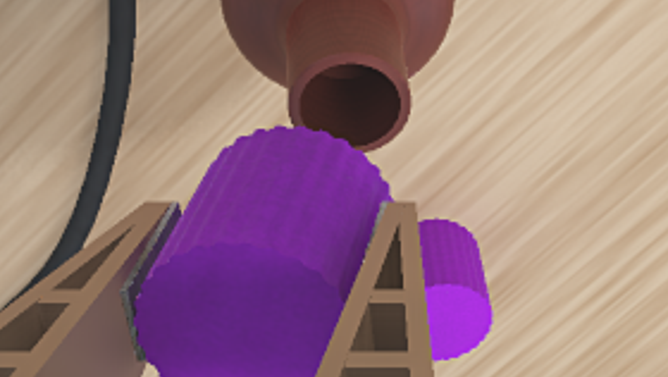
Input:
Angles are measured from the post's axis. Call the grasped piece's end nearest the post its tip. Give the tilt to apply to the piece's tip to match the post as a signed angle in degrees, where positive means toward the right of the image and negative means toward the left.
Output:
-14°
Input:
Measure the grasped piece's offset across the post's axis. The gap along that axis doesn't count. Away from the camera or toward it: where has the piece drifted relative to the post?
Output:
Toward it
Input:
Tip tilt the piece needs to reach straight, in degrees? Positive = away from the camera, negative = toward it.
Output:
-4°
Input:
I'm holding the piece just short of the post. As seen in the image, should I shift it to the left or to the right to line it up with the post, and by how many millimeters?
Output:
To the right, 6.8 mm
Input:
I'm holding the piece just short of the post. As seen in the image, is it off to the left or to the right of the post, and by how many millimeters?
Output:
To the left, 6.8 mm
